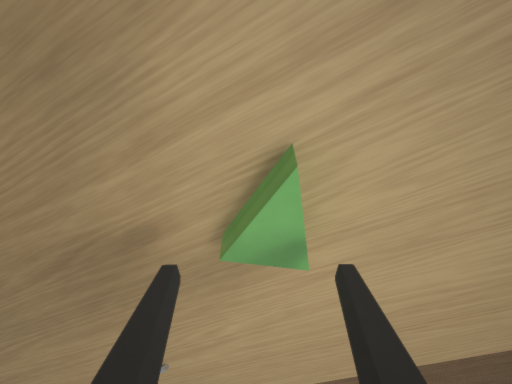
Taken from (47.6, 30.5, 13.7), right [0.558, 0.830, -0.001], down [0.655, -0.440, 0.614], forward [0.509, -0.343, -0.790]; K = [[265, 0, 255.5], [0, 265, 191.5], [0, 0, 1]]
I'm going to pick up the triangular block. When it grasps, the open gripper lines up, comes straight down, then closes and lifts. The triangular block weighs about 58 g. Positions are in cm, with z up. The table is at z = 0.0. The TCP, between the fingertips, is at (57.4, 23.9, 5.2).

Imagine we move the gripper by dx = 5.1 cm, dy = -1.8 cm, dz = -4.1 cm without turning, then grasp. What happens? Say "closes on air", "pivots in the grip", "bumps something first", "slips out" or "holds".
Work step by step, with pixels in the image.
Open fingertips: (220, 267) and (328, 266)
Their height above the table: 1.2 cm
Way in: clear.
Between the pads: nothing. They close 0.7 cm to the side of it.
Answer: closes on air
